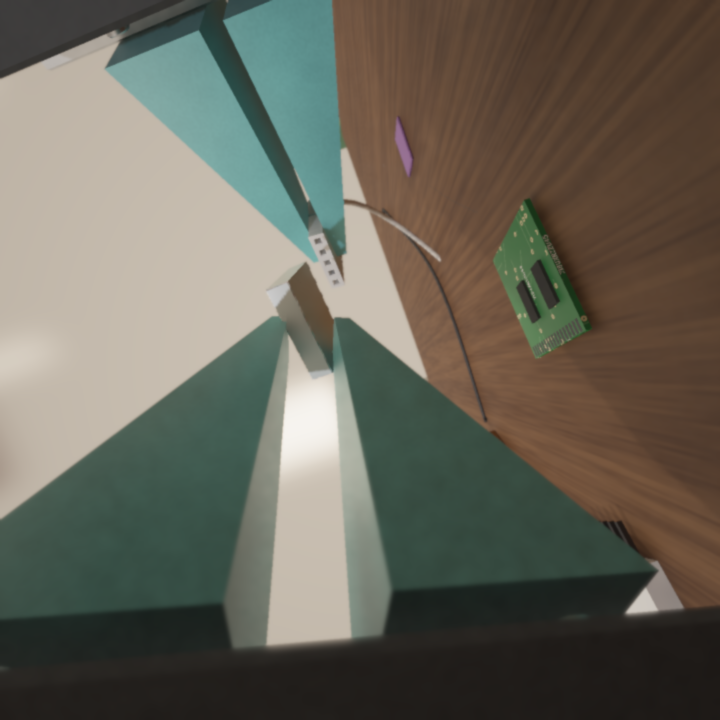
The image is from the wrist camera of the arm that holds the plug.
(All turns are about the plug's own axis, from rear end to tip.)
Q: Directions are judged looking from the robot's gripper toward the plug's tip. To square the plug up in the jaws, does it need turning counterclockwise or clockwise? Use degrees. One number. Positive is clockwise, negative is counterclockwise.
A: 26.0
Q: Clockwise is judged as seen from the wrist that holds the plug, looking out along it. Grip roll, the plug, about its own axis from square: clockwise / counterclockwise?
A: counterclockwise
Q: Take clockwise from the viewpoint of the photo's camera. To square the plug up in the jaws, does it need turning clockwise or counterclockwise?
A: clockwise
